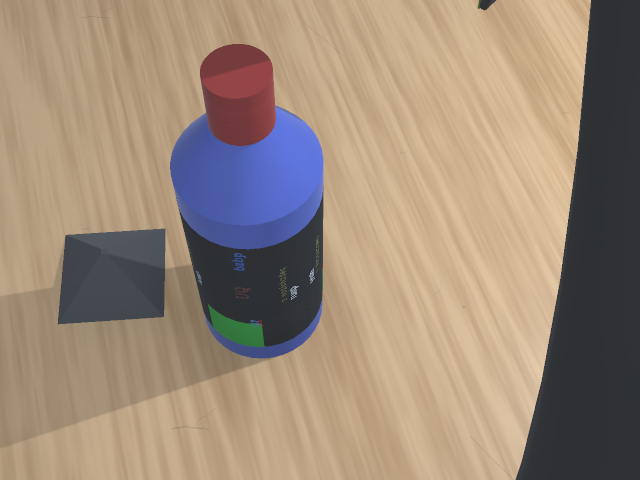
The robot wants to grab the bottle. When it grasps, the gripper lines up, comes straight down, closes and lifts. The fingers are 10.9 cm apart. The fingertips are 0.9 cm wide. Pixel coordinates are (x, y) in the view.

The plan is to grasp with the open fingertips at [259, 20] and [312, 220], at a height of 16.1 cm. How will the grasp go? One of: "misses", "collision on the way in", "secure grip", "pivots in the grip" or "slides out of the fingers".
slides out of the fingers
